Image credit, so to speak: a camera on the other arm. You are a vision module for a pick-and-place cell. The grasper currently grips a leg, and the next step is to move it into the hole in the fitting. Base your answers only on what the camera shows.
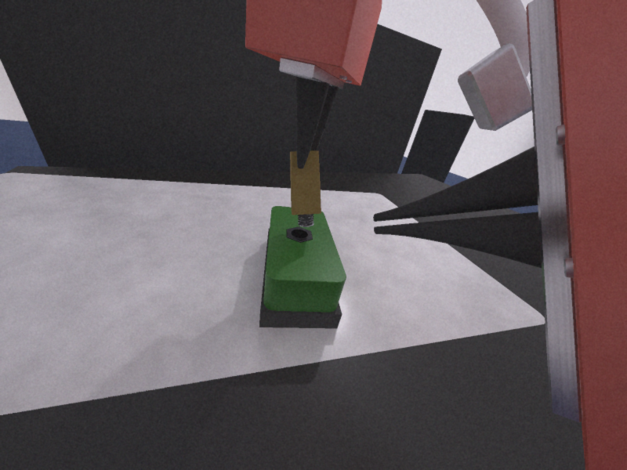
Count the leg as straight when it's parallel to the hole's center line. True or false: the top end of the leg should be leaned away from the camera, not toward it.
False
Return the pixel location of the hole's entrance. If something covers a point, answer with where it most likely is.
(299, 233)
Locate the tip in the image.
(305, 224)
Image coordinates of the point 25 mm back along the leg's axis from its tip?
(305, 199)
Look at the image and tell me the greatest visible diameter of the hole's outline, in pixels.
17
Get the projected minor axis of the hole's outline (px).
9
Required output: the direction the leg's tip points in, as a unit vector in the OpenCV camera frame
[0.03, 0.94, 0.35]
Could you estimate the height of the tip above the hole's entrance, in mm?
10.9
